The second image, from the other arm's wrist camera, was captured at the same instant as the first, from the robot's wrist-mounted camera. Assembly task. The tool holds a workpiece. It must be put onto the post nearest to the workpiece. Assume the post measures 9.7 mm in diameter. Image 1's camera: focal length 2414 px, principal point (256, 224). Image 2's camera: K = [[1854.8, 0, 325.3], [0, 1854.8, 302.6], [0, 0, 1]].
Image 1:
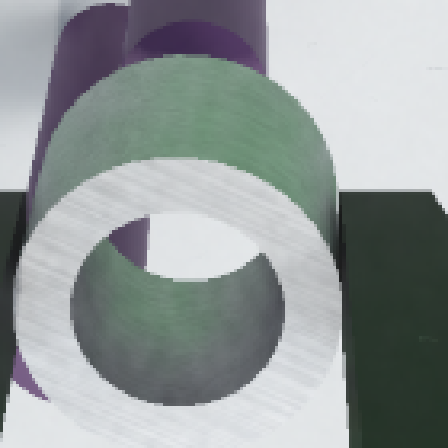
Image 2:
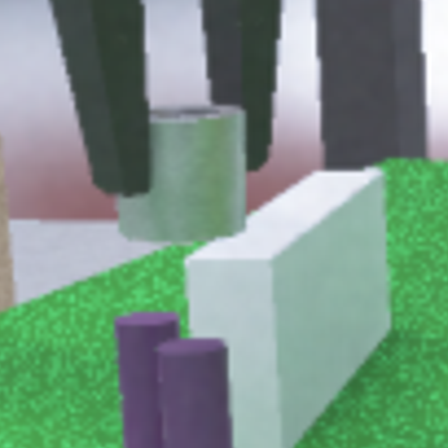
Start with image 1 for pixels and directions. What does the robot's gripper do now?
It's lined up and straight, so slide it straight on.

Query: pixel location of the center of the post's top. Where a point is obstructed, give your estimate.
(192, 90)

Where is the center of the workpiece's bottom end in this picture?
(188, 193)

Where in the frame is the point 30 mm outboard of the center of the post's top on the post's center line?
(179, 301)

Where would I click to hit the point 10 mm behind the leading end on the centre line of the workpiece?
(182, 263)

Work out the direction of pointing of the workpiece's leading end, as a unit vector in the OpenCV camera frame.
[0.01, -0.39, 0.92]

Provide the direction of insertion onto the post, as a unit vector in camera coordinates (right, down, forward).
[0.00, -0.43, 0.91]

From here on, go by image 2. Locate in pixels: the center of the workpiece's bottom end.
(183, 231)

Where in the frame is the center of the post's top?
(191, 345)

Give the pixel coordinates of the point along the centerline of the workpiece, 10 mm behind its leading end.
(180, 158)

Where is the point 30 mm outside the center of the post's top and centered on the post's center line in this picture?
(176, 128)

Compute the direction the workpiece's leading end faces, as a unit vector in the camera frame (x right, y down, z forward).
[0.02, 0.97, 0.23]

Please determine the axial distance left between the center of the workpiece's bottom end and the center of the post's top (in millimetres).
16

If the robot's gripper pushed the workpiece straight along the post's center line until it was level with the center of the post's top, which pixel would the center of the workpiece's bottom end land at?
(191, 345)

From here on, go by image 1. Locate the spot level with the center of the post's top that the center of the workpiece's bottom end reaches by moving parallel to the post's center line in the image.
(194, 90)
